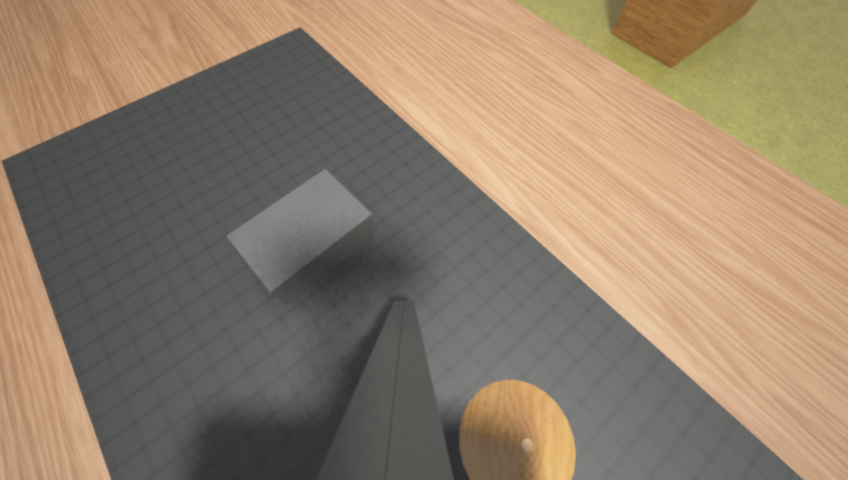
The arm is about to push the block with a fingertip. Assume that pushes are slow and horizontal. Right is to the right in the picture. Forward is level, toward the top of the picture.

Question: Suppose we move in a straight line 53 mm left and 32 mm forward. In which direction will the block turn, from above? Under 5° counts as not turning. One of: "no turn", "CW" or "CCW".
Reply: CW

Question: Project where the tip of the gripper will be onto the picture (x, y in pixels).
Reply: [306, 252]

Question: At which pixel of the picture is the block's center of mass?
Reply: [306, 234]

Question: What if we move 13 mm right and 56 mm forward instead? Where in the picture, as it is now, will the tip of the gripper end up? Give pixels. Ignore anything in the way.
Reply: [430, 214]
